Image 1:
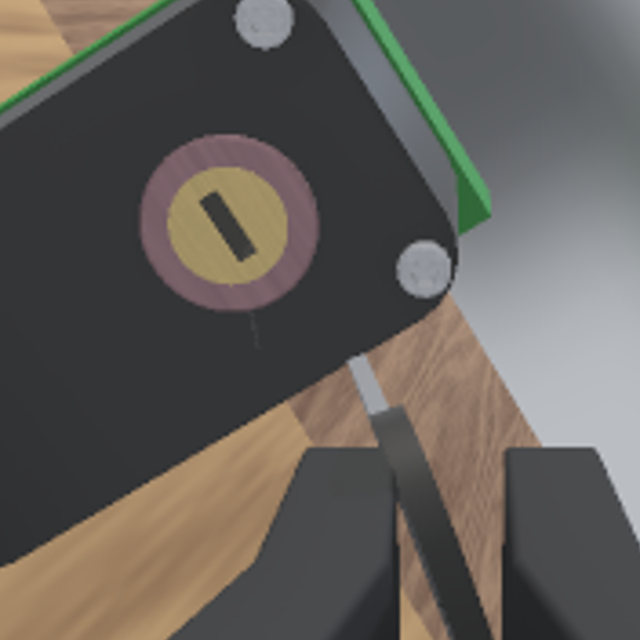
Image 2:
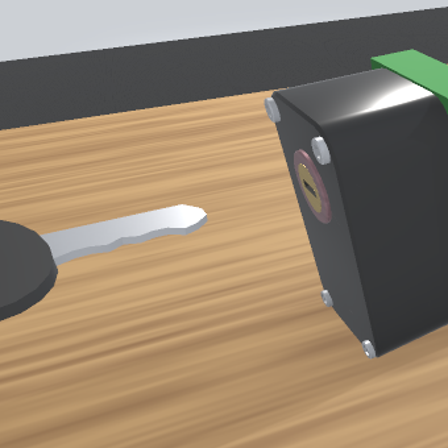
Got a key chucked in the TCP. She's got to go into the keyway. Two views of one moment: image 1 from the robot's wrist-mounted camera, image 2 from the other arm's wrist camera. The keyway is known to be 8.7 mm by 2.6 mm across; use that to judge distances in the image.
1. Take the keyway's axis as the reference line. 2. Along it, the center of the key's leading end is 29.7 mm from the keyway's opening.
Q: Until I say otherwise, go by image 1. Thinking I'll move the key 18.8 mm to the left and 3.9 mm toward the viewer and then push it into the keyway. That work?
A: No. Tilt the key's back end 11° to the left, pivoting on its tip. Roll it 14° anticlockwise, as seen from its back end. Then make that move, and push it straight in.

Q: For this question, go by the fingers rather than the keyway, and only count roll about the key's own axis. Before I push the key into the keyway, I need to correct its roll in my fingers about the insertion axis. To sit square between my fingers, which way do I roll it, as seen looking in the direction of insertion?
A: Clockwise
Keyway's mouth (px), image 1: [228, 226]
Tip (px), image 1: [363, 380]
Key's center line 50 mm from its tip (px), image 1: [457, 599]
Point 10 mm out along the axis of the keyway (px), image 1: [218, 247]
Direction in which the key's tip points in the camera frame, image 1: [-0.19, -0.40, 0.89]
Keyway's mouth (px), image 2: [309, 188]
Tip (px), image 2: [204, 214]
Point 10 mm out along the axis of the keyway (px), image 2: [275, 198]
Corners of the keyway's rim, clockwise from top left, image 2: [302, 178], [314, 190], [317, 198], [305, 186]
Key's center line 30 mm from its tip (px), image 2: [47, 251]
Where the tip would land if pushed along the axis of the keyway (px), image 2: [326, 178]
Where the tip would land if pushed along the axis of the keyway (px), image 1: [374, 301]

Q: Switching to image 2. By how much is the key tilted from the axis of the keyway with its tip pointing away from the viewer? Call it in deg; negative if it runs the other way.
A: 11
